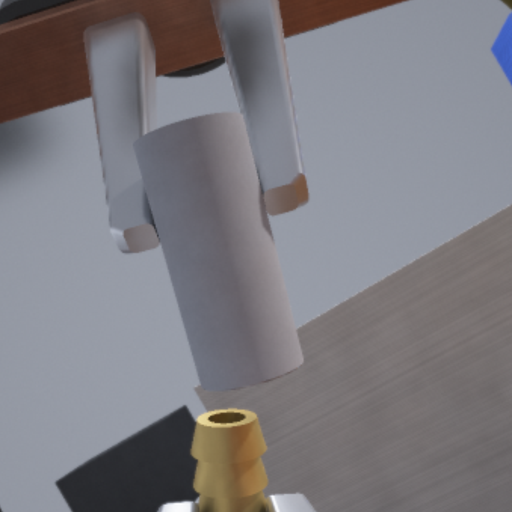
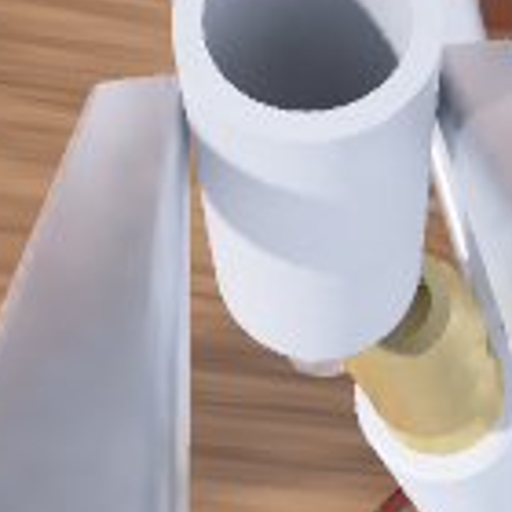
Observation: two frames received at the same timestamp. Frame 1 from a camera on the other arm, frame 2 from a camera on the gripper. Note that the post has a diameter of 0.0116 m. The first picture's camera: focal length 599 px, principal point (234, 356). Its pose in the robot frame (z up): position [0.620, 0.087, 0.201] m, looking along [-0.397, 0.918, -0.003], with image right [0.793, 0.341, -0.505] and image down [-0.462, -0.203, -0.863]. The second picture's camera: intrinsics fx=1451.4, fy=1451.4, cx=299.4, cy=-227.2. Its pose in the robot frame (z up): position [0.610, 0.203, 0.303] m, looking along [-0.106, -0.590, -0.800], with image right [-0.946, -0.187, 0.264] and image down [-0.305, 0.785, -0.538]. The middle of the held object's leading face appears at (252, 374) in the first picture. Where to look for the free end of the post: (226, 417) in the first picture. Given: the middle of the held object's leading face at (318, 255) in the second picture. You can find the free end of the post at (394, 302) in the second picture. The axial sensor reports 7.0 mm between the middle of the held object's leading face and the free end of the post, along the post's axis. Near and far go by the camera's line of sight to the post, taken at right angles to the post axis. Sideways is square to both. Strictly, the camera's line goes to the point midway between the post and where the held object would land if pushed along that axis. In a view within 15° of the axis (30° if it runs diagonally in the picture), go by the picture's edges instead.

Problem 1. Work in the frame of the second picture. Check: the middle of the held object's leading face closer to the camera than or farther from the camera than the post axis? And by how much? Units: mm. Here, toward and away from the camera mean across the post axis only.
farther, 3 mm
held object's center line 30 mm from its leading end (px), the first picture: (197, 166)
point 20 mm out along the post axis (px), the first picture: (219, 285)
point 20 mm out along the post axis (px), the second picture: (339, 198)
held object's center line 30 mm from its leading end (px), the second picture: (309, 56)
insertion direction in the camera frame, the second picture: [0.23, 0.62, 0.75]
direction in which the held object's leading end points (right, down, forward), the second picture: [0.03, 0.64, 0.76]
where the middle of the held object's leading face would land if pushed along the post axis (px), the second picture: (337, 288)
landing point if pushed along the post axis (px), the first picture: (254, 420)
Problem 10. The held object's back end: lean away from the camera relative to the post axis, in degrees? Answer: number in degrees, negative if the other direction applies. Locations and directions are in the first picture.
1
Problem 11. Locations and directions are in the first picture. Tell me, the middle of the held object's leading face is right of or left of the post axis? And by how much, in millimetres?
right, 4 mm
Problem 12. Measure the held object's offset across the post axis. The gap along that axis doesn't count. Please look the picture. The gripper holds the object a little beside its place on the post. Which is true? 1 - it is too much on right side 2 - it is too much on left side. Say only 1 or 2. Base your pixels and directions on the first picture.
1
